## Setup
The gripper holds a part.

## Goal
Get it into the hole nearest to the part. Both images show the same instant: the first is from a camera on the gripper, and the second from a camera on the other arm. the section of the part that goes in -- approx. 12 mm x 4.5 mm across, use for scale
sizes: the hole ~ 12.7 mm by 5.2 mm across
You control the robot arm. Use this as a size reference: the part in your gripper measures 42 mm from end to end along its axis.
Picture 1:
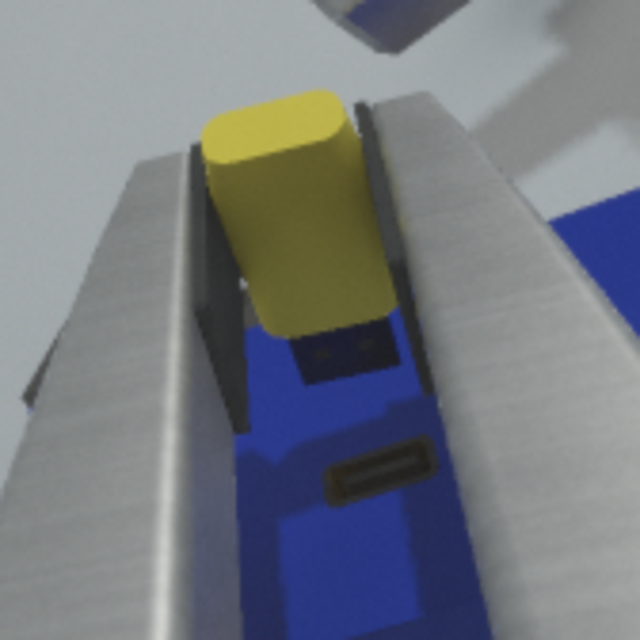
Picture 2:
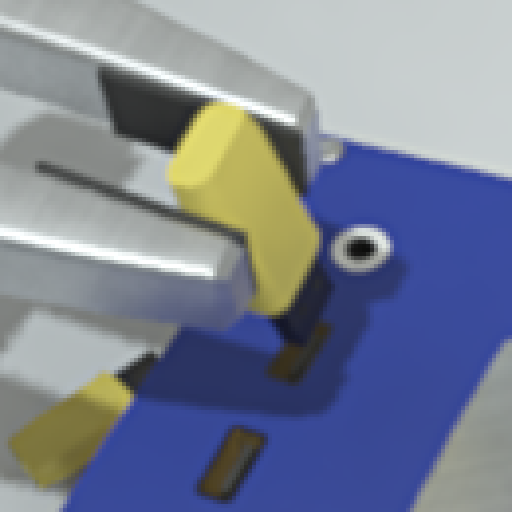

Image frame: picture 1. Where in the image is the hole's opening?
[379, 471]

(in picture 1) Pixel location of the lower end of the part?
[350, 362]

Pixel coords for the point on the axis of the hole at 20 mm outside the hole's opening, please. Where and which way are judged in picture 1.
[315, 365]

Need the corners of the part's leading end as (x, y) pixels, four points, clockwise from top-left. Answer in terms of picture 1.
[299, 358], [395, 337], [402, 366], [304, 387]

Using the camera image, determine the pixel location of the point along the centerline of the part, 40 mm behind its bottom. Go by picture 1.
[276, 140]

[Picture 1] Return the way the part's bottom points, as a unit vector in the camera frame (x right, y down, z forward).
[0.33, 0.68, 0.66]

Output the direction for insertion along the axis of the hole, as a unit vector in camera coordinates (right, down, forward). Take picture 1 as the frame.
[0.48, 0.73, 0.49]

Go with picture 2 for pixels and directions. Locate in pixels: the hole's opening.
[299, 350]

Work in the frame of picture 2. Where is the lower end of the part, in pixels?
[309, 314]

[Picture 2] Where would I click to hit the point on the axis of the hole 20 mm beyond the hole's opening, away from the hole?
[282, 269]

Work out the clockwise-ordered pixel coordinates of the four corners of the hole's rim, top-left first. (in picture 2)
[302, 319], [328, 327], [296, 381], [269, 373]

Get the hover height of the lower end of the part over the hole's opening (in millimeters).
14 mm

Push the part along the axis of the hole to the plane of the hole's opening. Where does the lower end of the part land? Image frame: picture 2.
[320, 369]

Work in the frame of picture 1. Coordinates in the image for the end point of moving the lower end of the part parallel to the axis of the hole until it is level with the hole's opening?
[392, 434]

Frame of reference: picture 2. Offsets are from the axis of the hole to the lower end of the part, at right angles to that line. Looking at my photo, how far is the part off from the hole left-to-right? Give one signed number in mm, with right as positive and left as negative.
+3 mm

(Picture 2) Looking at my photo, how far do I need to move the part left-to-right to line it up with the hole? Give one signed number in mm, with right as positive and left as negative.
-3 mm

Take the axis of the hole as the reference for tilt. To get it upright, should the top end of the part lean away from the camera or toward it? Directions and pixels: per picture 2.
away

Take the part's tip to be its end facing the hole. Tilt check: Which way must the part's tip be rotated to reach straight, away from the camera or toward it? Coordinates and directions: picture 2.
The tip must be rotated 3.0° toward the camera.

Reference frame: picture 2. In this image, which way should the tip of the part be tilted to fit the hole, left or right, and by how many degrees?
Left, 13.3 degrees

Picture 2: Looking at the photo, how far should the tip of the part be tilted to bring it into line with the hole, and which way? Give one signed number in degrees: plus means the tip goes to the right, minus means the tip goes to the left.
-13.3°

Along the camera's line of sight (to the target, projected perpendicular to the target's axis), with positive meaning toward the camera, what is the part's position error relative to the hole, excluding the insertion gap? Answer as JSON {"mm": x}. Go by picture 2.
{"mm": 5}

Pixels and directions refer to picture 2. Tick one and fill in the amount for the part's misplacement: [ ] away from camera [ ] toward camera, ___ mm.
Toward camera, 5 mm

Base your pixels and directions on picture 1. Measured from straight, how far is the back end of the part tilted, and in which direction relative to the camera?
11.6°, toward the camera

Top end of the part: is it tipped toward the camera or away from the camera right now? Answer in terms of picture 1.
toward

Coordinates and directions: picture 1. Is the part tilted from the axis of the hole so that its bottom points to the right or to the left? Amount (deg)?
Left, 7.2°

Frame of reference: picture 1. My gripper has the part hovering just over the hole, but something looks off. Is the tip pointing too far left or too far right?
Too far left.
